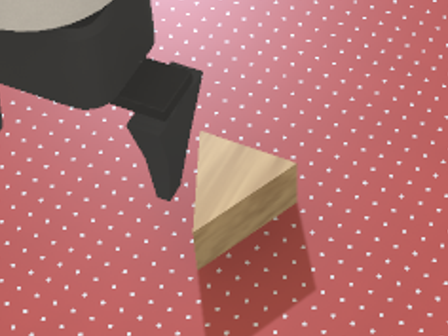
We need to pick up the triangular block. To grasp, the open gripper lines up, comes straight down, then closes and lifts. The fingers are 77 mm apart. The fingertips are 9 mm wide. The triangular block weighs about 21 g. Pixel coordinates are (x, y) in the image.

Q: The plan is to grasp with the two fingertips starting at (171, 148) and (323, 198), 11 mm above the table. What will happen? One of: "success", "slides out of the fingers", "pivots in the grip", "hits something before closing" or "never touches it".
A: success
